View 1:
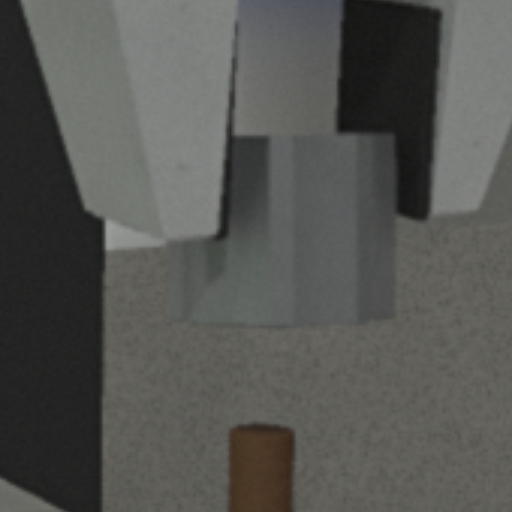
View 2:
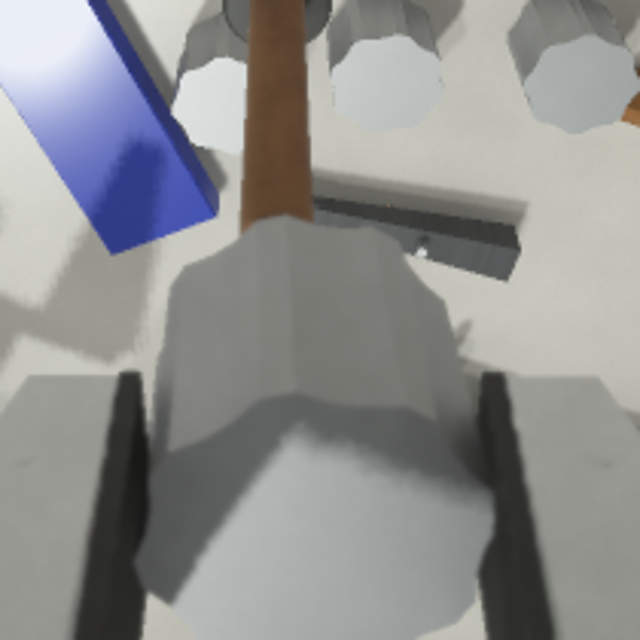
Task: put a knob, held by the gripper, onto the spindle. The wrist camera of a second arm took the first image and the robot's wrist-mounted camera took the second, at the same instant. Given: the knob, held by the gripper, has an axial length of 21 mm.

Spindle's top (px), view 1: (262, 430)
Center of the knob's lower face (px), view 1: (281, 318)
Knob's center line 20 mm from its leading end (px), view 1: (279, 140)
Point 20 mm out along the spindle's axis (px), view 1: (266, 255)
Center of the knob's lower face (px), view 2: (303, 339)
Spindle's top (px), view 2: (276, 242)
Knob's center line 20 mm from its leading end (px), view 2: (316, 534)
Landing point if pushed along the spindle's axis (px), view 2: (300, 240)
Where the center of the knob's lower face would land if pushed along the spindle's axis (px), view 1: (278, 428)

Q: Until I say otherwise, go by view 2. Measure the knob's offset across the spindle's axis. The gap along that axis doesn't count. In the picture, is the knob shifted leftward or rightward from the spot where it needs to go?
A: It's shifted rightward.

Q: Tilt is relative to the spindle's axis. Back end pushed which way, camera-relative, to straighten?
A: Away from the camera.

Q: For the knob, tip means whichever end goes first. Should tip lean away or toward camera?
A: toward

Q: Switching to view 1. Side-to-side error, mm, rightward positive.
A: 1.8 mm

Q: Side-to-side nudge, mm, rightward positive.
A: -1.8 mm
